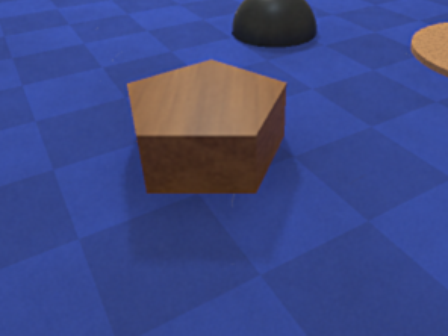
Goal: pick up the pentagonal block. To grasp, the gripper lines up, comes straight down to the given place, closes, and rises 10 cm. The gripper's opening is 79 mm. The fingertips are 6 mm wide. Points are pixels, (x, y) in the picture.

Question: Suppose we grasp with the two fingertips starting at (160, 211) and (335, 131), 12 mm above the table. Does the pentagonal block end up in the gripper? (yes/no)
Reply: no
